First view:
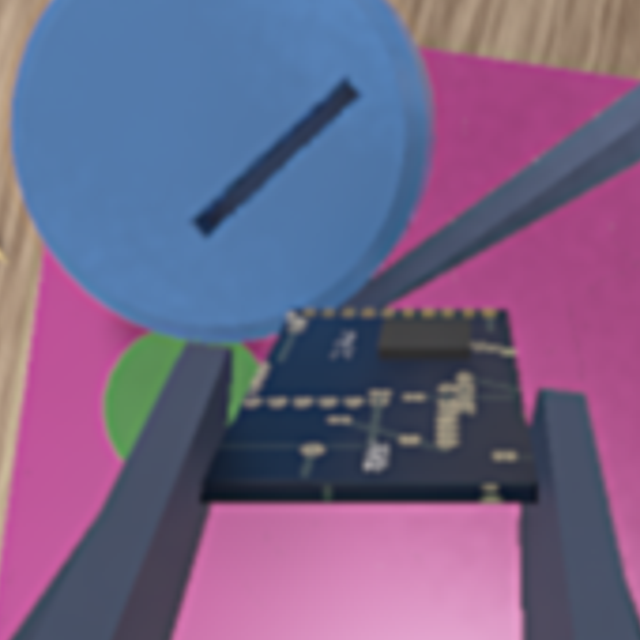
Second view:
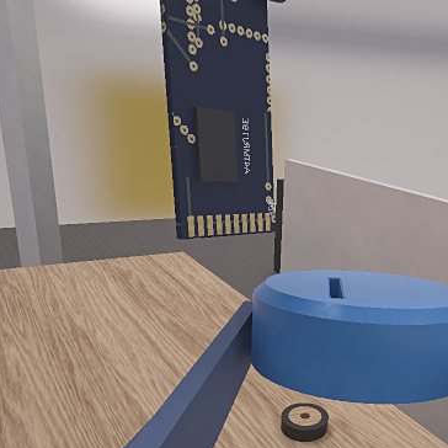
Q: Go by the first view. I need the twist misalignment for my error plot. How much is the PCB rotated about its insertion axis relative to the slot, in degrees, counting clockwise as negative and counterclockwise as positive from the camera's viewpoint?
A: -42°

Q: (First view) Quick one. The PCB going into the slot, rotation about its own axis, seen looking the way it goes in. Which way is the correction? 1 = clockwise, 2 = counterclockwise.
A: 2

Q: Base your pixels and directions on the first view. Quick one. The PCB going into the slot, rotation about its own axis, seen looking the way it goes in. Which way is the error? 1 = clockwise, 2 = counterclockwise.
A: 1

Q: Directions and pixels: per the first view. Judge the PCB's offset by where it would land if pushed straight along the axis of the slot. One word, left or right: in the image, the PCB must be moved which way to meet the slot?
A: left

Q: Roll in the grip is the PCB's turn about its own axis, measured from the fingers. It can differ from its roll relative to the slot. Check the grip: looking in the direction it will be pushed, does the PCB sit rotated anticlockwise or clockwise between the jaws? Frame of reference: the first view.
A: It sits rotated anticlockwise between the jaws.

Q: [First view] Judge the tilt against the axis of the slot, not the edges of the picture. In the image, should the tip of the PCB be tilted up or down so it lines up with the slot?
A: down

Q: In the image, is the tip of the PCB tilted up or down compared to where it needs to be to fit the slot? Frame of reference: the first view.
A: up

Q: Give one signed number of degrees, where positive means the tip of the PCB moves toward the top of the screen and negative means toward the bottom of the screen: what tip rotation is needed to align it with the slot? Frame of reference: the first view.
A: -3

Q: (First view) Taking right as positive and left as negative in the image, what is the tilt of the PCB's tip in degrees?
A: -3°

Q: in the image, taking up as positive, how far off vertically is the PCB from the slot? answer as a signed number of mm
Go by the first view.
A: -15.4 mm

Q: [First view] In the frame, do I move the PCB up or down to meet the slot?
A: up

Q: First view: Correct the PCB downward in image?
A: No
